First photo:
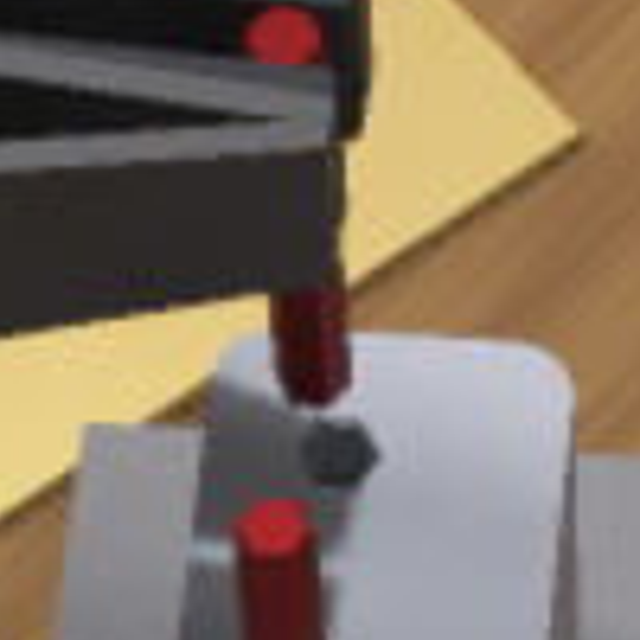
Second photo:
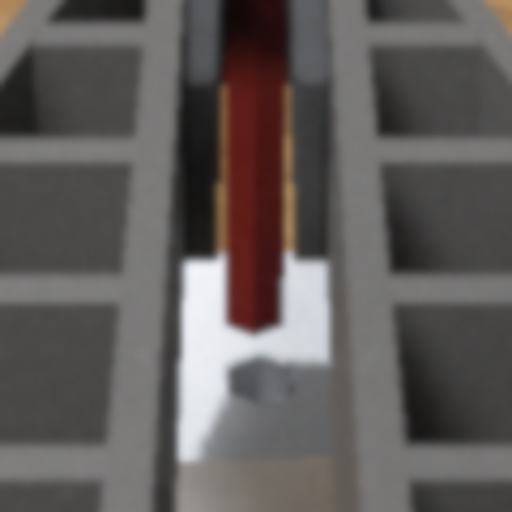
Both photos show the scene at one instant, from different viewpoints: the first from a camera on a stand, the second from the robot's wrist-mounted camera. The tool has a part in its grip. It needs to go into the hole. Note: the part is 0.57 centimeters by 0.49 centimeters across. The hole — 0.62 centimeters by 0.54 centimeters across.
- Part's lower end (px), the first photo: (313, 381)
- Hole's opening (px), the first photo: (337, 452)
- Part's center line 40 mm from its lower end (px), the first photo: (284, 41)
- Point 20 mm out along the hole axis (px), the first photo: (325, 290)
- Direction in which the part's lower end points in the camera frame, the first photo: [0.02, 0.41, 0.91]
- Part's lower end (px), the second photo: (253, 316)
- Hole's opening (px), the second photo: (261, 376)
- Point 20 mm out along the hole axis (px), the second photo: (261, 187)
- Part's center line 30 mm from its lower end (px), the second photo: (255, 12)
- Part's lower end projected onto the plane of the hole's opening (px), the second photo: (253, 388)
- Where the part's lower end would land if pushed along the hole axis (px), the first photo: (318, 443)

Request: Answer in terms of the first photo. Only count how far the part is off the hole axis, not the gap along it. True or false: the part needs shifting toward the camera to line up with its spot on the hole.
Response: True

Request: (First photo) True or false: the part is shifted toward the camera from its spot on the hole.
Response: False

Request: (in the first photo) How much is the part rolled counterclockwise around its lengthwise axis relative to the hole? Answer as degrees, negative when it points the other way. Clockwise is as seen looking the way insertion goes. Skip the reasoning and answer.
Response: -3

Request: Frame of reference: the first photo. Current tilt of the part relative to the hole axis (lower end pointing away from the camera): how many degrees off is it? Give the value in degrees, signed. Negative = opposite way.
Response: 0
